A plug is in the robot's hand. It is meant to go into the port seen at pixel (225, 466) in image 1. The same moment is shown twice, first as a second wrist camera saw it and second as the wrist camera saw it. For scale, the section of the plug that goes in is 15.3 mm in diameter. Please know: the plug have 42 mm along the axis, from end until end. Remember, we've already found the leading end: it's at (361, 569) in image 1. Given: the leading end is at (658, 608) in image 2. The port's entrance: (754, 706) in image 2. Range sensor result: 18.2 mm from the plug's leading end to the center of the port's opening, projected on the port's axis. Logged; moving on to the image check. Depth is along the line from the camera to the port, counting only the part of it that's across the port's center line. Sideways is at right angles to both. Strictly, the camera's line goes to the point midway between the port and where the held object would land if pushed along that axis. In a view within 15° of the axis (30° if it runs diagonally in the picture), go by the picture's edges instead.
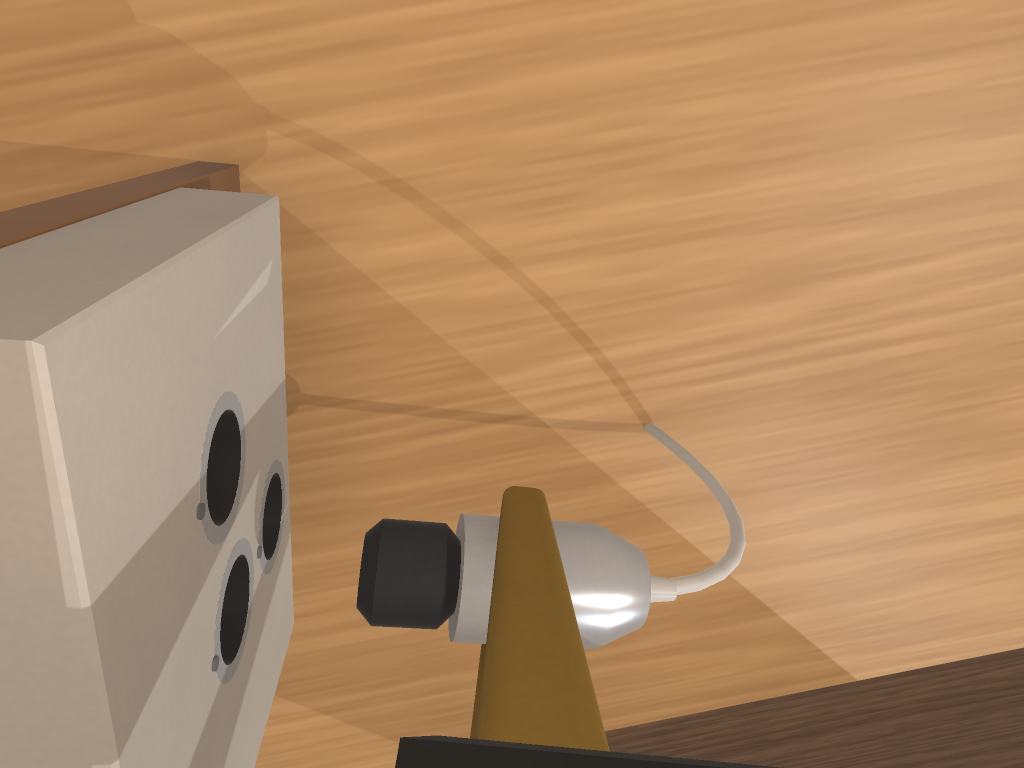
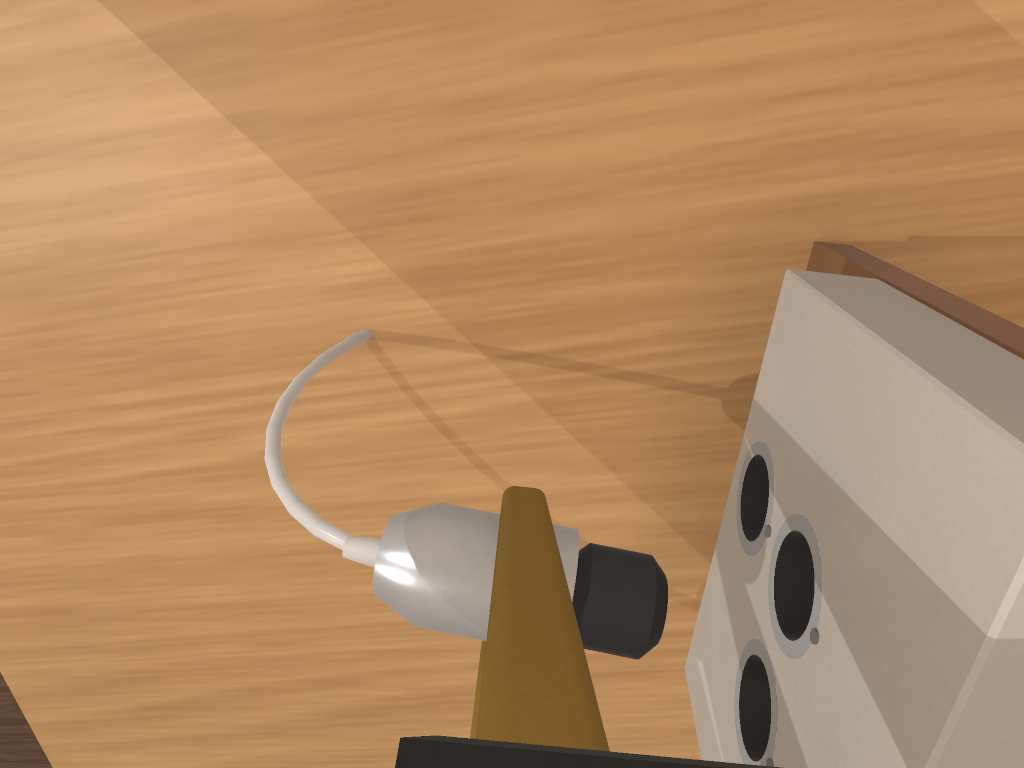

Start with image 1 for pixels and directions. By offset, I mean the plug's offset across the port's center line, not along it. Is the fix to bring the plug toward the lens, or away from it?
Toward the lens, 9 mm.

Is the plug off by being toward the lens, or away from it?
Away from the lens, 9 mm.

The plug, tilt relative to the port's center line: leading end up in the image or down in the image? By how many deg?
Up, 3 degrees

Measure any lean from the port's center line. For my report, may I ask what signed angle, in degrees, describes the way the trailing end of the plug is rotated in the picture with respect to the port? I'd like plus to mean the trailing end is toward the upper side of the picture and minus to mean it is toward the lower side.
-3°

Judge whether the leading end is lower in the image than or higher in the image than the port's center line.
Lower

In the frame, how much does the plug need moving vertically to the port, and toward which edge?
14 mm, toward the top edge

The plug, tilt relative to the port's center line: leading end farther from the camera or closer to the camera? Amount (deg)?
Closer, 2 degrees

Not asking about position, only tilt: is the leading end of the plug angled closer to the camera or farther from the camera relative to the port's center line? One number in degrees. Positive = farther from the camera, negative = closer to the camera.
-2
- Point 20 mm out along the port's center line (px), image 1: (376, 471)
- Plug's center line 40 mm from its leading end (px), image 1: (621, 586)
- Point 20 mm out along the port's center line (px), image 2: (628, 687)
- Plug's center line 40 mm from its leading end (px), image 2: (399, 557)
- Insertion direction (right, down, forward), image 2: [0.99, 0.13, -0.06]
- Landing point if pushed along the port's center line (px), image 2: (780, 626)
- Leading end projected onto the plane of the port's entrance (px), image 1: (232, 568)
